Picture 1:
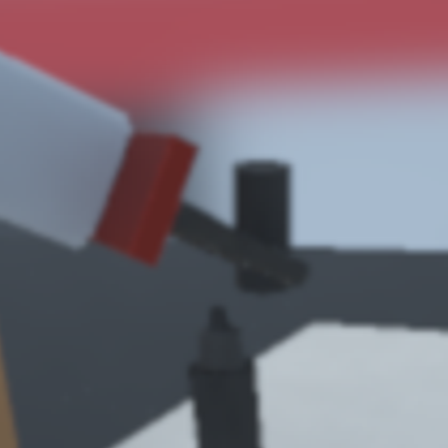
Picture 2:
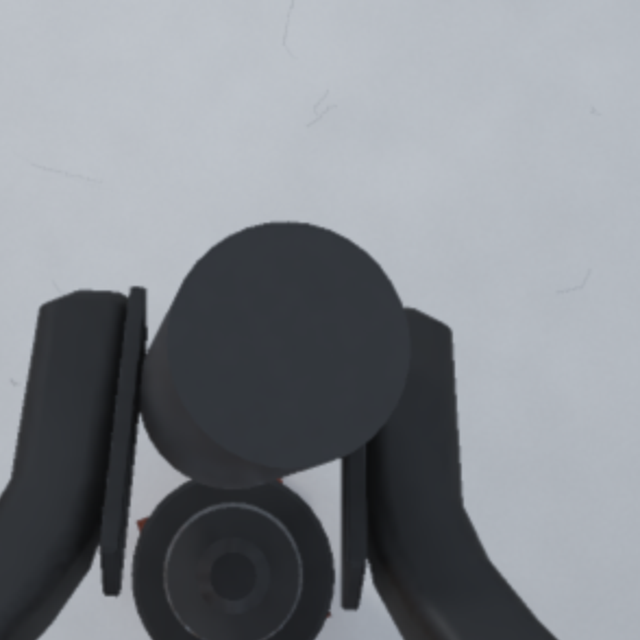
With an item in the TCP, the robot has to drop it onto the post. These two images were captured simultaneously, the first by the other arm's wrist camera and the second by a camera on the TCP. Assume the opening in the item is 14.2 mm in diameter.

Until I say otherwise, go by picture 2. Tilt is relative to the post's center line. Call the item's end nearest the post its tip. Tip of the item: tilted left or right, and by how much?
Left by 7°

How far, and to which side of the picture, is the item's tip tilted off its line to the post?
7° to the left

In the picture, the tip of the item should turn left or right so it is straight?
right

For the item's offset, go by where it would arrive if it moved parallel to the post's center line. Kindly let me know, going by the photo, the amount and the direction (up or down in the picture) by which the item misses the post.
Up, 15 mm
